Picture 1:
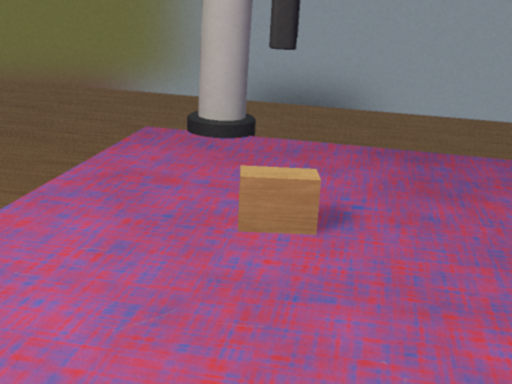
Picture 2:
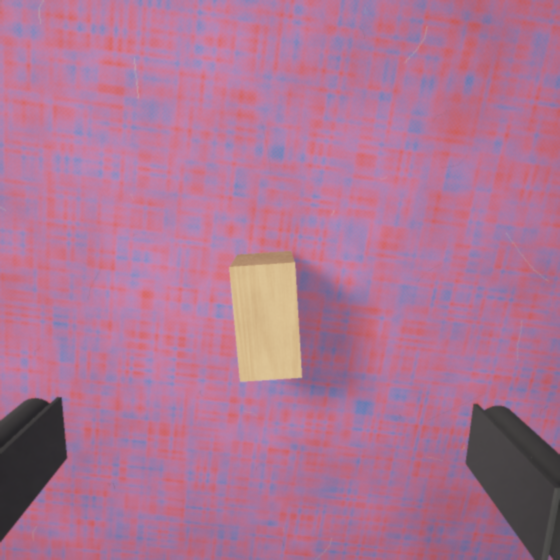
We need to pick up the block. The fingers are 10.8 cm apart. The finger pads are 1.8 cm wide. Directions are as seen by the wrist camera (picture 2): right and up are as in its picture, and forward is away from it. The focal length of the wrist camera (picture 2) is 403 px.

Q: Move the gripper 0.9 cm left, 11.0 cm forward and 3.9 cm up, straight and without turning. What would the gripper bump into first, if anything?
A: Nothing

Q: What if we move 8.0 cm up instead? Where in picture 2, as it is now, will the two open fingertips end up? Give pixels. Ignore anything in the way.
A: (65, 126) and (468, 138)

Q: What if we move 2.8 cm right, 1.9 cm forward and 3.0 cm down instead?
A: (188, 501) and (530, 504)
